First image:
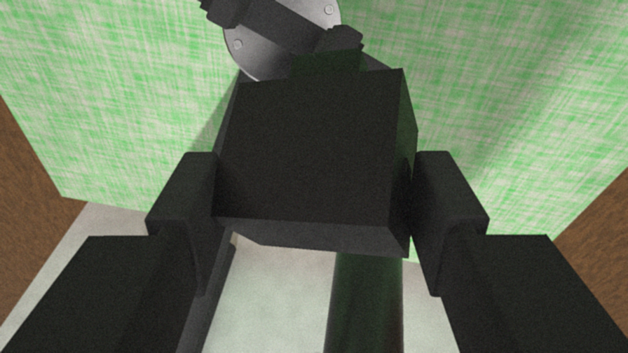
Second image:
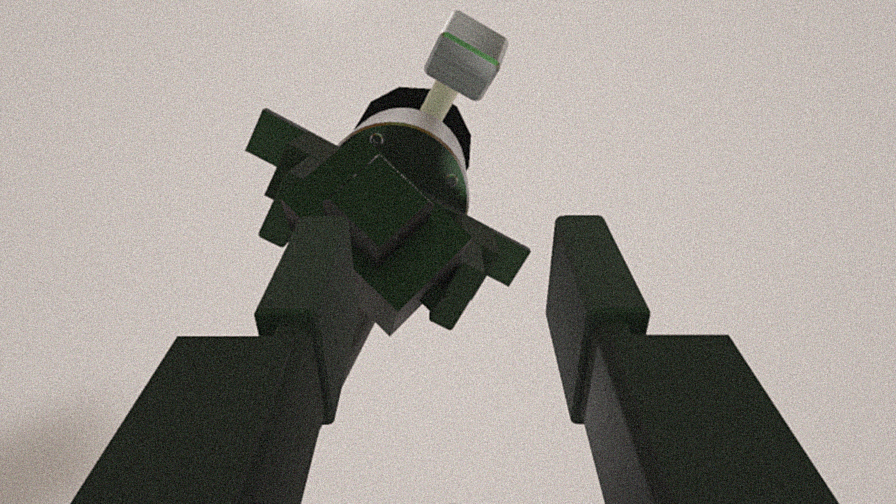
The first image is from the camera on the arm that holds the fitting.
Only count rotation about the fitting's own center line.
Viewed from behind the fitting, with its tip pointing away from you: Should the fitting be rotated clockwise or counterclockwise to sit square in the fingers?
Clockwise
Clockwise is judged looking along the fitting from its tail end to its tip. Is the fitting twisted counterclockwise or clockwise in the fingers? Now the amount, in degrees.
Counterclockwise, 20°
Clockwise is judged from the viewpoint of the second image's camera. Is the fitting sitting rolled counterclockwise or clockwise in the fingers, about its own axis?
Clockwise
